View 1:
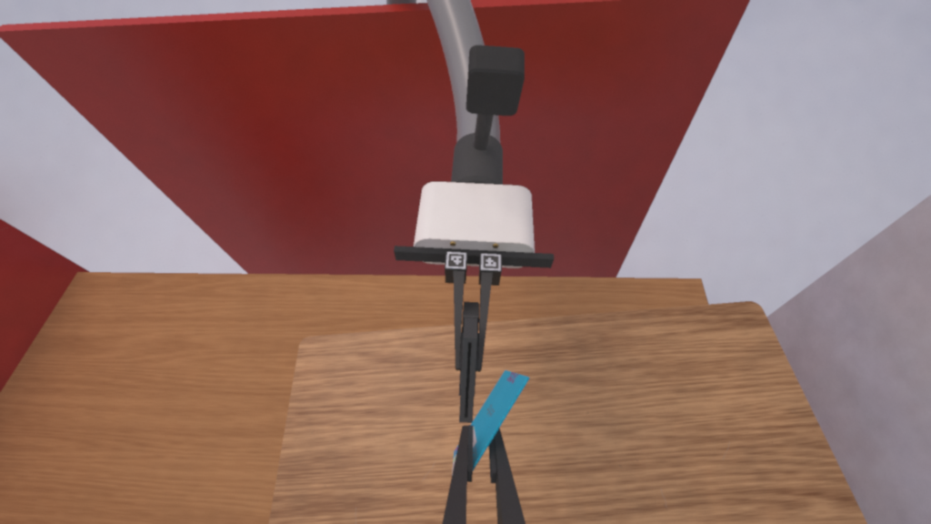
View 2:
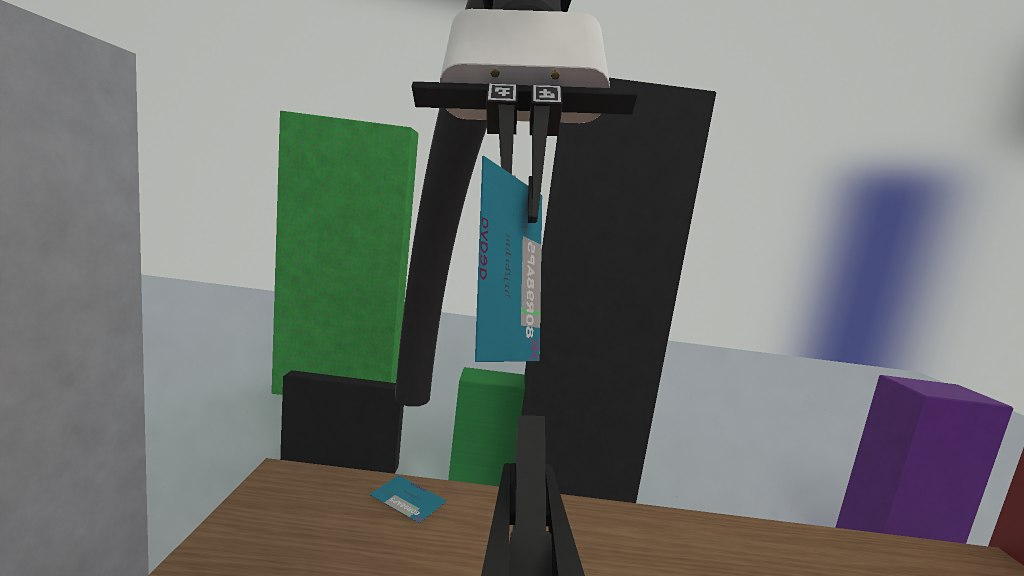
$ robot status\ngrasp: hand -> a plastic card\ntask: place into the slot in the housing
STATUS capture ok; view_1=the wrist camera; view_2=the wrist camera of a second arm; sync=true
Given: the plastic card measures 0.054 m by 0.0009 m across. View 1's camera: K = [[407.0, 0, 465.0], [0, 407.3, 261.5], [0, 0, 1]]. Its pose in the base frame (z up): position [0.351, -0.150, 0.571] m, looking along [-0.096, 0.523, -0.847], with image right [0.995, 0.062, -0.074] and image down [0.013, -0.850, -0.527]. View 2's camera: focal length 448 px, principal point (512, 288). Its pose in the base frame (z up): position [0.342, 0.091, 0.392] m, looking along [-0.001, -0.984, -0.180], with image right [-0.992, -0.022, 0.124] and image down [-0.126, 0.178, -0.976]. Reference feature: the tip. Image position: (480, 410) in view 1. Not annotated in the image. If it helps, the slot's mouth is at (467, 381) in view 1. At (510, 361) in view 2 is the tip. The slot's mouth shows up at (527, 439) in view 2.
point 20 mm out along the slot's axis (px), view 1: (467, 397)
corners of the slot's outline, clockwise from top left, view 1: (468, 343), (471, 343), (467, 417), (464, 417)
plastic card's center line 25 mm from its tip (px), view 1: (482, 416)
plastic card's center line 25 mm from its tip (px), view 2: (512, 305)
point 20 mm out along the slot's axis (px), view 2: (528, 392)
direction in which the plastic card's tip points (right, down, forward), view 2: [-0.03, 0.99, -0.14]
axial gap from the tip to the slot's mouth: 3.38 cm
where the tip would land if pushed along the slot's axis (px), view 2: (508, 438)
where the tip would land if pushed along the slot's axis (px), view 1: (479, 381)
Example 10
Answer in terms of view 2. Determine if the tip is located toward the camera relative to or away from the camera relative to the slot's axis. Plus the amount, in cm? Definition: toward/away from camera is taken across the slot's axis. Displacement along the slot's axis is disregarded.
toward, 0.07 cm
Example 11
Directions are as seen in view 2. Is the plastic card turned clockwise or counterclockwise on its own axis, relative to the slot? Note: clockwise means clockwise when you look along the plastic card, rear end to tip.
clockwise
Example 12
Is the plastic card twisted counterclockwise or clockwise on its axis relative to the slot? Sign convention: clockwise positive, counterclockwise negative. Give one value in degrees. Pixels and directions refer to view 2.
31
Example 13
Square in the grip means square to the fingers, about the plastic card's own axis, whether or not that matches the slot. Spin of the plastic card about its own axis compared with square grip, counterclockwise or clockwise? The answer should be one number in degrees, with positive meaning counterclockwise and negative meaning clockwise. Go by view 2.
-31
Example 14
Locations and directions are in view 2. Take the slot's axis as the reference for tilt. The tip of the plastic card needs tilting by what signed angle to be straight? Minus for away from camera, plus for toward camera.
+26°
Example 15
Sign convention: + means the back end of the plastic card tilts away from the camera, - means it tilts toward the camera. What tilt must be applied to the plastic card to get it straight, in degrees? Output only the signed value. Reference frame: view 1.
+26
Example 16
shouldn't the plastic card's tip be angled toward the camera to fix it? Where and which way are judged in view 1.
yes
